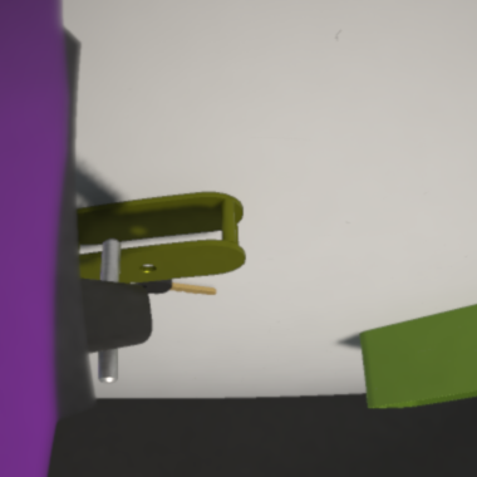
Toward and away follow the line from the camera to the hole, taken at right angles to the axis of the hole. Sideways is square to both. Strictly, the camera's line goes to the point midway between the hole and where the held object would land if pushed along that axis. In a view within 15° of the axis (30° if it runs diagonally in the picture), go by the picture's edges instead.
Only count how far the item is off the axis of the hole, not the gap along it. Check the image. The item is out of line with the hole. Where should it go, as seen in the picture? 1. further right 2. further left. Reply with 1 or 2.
1

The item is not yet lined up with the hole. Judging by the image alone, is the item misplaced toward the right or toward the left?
Toward the left

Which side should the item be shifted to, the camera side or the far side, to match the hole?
The far side, 23.2 mm.
